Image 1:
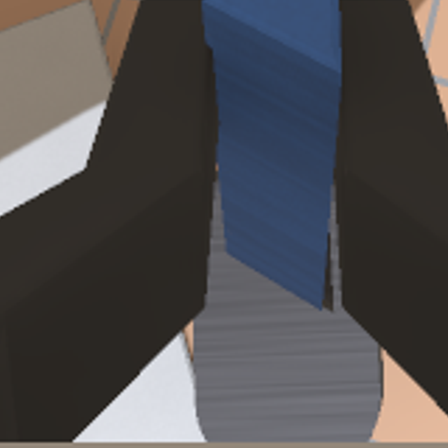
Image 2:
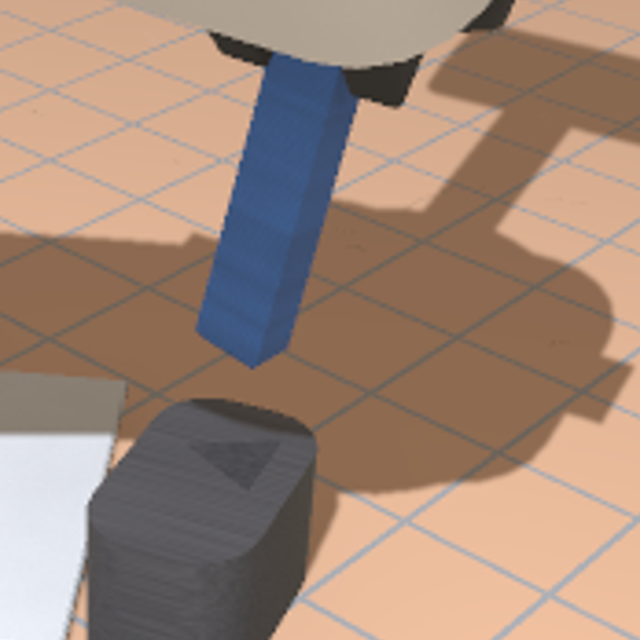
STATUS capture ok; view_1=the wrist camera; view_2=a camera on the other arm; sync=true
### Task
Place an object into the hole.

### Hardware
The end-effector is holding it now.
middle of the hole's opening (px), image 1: (301, 257)
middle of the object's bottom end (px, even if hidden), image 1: (288, 255)
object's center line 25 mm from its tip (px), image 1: (290, 185)
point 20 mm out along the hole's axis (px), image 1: (289, 254)
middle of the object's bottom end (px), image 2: (244, 353)
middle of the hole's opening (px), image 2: (238, 458)
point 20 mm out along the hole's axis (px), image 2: (245, 353)
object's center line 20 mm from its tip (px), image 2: (278, 231)
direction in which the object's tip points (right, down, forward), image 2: [-0.24, 0.90, 0.36]
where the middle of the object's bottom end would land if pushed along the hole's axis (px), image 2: (238, 458)
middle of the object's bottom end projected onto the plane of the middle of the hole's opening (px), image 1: (300, 258)
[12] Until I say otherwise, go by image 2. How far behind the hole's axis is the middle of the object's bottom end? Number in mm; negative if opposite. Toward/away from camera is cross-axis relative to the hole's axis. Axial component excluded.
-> 0.0
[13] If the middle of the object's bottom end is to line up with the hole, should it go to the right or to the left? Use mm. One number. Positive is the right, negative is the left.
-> 0.1
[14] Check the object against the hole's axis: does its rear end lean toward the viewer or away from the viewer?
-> away
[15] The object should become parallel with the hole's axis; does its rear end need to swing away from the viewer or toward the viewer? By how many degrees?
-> 14 degrees toward
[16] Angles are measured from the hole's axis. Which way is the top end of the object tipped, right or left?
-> It's tipped right.
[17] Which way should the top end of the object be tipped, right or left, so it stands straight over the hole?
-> It should be tipped left.
